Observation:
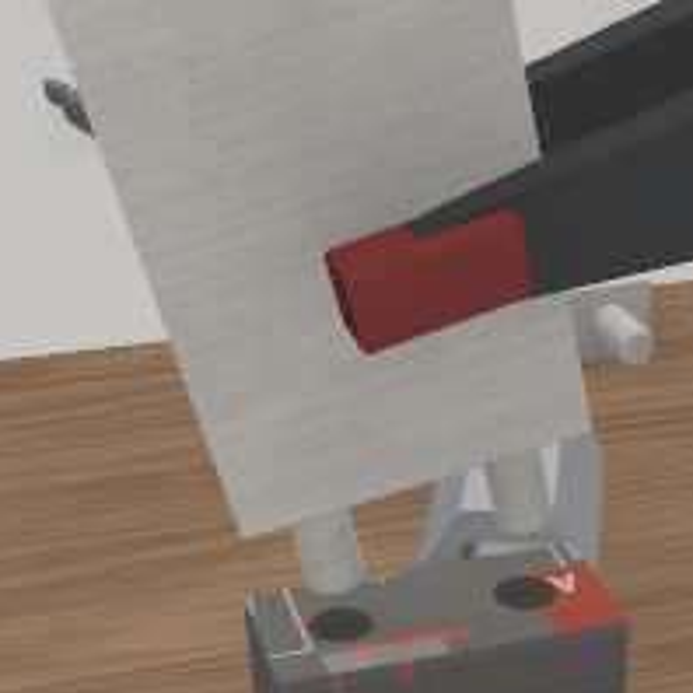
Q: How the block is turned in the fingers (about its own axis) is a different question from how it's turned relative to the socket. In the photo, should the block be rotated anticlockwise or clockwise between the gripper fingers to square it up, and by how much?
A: It should be rotated 5° anticlockwise between the fingers.
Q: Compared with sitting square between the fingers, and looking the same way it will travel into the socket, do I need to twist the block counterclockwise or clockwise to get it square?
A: counterclockwise
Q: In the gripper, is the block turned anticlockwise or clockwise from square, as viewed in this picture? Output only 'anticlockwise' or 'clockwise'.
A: clockwise
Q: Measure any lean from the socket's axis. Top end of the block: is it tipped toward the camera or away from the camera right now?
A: toward
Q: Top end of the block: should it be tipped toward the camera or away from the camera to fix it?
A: away
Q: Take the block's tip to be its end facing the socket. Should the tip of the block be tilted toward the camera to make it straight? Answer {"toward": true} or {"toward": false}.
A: {"toward": true}
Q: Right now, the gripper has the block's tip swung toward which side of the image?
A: Right
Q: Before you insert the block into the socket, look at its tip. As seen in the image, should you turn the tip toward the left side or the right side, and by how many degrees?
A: The left side, 12 degrees
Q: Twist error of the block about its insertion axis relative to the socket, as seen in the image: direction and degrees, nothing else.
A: clockwise 5°
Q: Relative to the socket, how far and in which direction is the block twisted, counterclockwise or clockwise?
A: It's twisted 5° clockwise.
